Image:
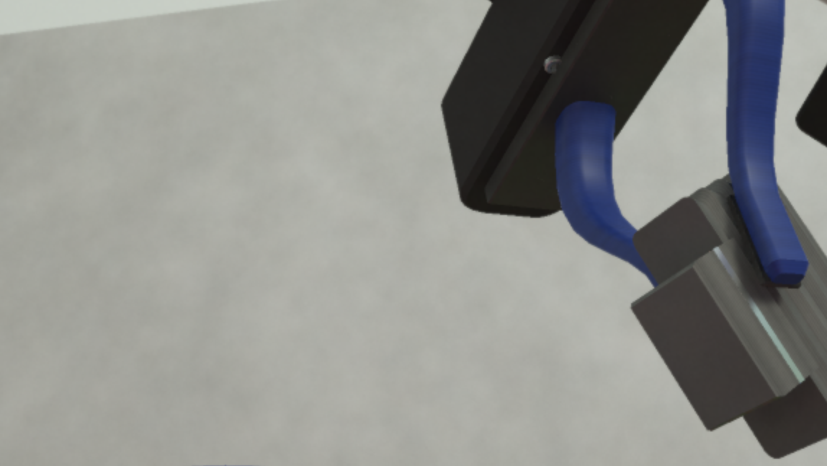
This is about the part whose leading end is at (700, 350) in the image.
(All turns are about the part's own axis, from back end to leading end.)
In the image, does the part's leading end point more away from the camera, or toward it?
Toward

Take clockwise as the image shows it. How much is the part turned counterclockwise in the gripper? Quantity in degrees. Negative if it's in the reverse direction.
-12.5
